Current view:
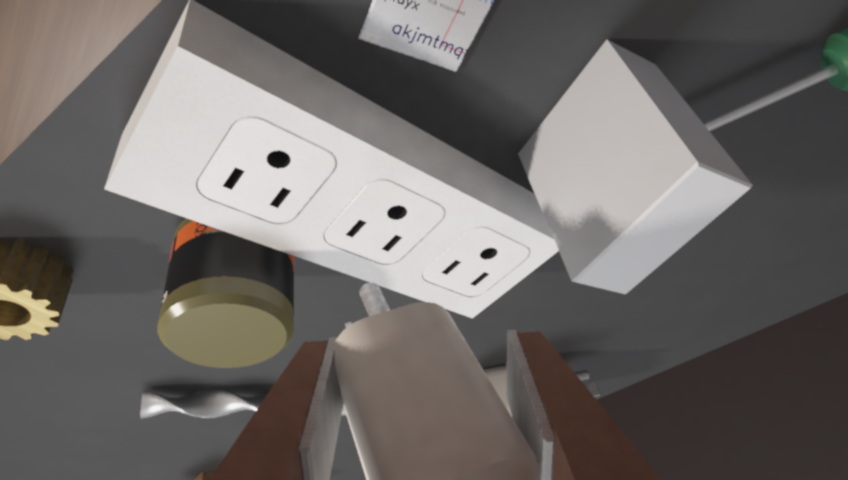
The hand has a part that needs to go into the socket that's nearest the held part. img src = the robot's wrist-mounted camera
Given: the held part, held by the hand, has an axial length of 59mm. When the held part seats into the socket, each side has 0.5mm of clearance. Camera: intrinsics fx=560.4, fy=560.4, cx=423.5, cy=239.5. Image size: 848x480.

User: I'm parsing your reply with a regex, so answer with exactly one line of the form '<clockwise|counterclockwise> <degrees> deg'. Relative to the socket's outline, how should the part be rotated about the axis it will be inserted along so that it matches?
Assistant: clockwise 40 deg
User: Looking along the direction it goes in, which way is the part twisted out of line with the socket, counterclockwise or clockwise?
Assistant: It's twisted 40° counterclockwise out of line.
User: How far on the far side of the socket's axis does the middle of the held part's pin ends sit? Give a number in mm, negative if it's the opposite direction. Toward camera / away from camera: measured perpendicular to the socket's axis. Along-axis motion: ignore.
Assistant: -5.1
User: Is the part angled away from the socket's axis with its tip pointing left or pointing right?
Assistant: left
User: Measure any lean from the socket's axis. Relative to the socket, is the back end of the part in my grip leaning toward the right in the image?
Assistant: Yes
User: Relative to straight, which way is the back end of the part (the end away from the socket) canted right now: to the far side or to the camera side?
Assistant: Camera side
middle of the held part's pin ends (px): (372, 308)
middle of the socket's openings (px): (384, 225)
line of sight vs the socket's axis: 47 deg
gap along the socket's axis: 31.3 mm
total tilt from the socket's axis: 18 deg
